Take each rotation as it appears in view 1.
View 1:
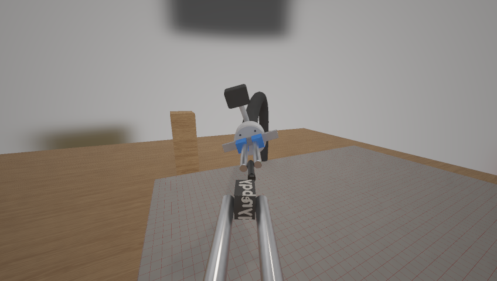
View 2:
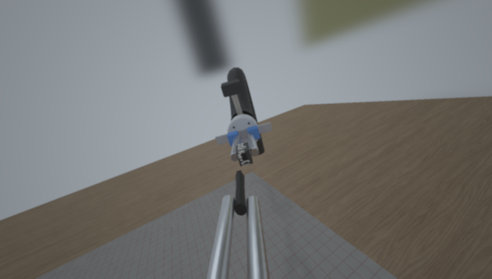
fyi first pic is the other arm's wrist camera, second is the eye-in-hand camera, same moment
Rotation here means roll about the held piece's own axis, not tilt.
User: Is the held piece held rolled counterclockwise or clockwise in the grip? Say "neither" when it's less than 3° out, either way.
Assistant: Clockwise

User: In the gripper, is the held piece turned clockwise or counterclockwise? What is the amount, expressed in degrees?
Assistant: 18° clockwise
